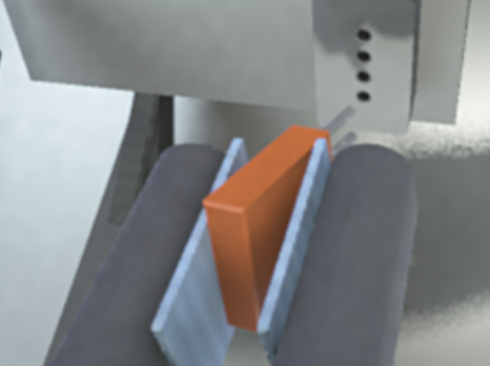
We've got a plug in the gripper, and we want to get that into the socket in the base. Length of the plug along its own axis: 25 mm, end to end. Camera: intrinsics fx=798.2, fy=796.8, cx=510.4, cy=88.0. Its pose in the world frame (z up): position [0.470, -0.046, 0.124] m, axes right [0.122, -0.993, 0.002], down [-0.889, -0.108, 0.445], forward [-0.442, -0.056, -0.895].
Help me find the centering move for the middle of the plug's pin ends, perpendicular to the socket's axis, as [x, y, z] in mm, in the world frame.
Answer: [2.9, 0.9, 0.7]
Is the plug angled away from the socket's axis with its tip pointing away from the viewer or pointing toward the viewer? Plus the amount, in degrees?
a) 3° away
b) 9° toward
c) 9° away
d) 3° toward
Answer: c
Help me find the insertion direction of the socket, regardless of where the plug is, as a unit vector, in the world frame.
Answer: [0.23, 0.00, -0.97]
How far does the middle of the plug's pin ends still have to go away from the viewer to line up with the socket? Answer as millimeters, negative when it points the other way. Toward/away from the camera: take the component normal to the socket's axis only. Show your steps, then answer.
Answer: Tip at (353, 148), socket at (363, 67)
Gap along the axis ≈ 12.4 mm
Pushed straight in, it lands at (369, 85)
Its miss has a component of 15.7 px away from the viewer
Scale that way ≈ 5.62 px/mm
Offset = 15.7 / 5.62 = 2.8 mm
So: -2.8
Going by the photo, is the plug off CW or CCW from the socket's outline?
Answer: It's off 8° CCW.
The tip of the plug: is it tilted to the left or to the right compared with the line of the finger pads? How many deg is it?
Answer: Right, 16°
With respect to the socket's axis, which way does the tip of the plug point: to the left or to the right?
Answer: Right
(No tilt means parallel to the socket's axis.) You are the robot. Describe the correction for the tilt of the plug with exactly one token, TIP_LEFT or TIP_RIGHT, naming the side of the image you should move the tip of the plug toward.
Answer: TIP_LEFT
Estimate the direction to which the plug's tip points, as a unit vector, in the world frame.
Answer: [0.02, -0.30, -0.95]
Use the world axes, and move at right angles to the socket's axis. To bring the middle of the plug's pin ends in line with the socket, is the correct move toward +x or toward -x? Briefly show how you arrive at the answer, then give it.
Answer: Move to the right ≈ -1.4 mm, along [-0.18, -0.98, -0.04]
Move away from the viewer ≈ -2.8 mm, along [-0.95, 0.19, -0.23]
x: -1.4 × -0.18 + -2.8 × -0.95 = 2.9 mm
So: +x
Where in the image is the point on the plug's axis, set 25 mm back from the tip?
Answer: (233, 269)
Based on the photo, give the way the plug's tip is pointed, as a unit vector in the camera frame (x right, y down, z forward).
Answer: [0.30, -0.41, 0.86]
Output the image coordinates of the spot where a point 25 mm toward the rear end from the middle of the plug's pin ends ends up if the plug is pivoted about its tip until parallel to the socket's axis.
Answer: (308, 322)
